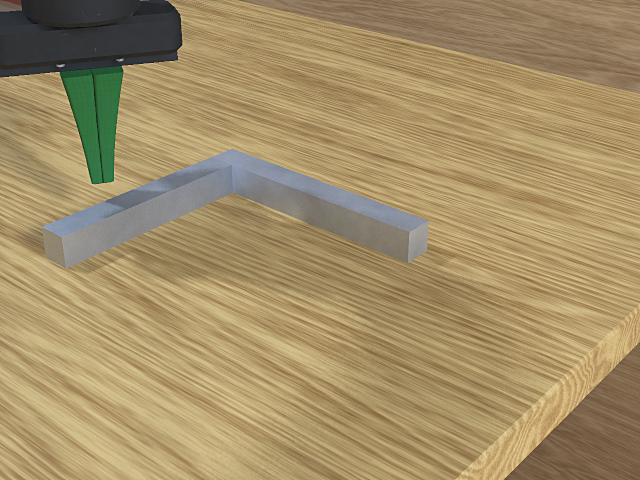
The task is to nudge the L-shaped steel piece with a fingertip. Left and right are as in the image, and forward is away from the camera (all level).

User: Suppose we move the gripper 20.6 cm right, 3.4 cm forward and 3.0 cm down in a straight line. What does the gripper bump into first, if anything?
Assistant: The L-shaped steel piece
